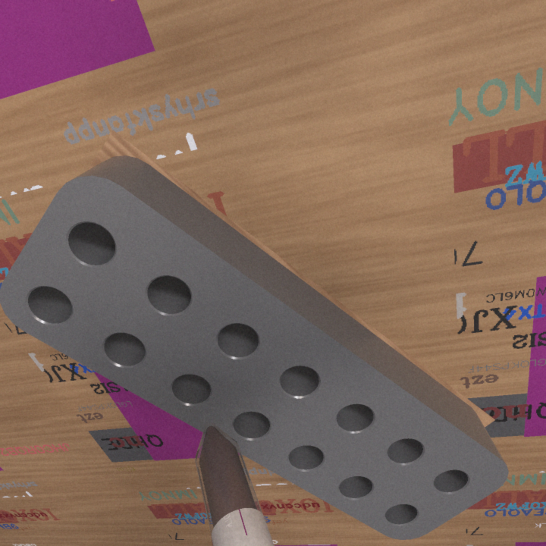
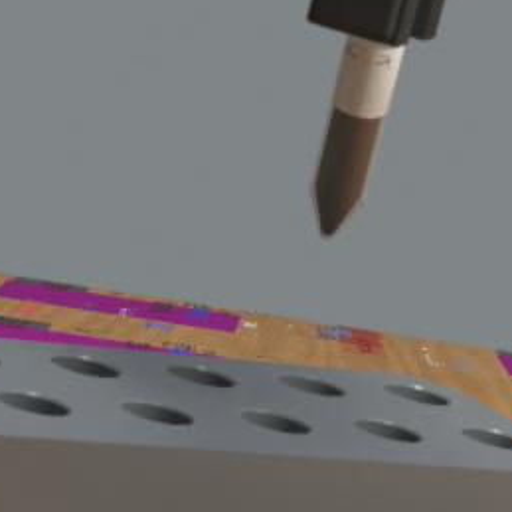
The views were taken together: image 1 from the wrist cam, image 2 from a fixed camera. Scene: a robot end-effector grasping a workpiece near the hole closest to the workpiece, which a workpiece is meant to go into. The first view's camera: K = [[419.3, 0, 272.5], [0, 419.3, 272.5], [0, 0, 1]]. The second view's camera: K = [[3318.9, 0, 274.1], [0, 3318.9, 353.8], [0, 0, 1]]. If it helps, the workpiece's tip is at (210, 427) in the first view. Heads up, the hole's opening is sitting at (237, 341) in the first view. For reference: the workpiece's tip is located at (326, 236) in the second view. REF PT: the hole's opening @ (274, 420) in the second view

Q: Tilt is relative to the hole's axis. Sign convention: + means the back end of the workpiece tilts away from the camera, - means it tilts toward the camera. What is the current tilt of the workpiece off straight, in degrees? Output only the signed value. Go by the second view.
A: -19

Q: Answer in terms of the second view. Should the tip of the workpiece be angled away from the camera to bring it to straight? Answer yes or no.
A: no

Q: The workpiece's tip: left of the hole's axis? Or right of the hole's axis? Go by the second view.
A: right

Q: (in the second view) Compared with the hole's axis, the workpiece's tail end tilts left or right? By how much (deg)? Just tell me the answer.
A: 0 degrees

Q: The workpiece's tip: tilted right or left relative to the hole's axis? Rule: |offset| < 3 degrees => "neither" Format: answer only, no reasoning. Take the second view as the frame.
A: neither

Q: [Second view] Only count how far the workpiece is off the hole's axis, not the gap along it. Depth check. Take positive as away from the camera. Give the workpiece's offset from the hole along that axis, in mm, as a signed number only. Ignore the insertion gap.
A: +4

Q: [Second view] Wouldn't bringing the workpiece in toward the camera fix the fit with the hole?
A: Yes

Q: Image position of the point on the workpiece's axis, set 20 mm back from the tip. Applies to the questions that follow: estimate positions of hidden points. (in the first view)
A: (228, 494)

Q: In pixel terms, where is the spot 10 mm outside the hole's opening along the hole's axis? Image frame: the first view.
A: (235, 361)

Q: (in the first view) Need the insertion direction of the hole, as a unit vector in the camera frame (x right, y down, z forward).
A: [0.00, -0.44, 0.90]

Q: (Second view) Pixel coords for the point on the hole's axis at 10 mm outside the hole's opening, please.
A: (287, 369)

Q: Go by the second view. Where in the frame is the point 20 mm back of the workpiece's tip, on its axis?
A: (349, 142)

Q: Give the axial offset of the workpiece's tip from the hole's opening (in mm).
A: 35

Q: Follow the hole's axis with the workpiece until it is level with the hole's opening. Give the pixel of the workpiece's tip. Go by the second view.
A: (279, 416)

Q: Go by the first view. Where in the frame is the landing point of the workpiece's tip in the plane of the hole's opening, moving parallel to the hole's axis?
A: (224, 342)
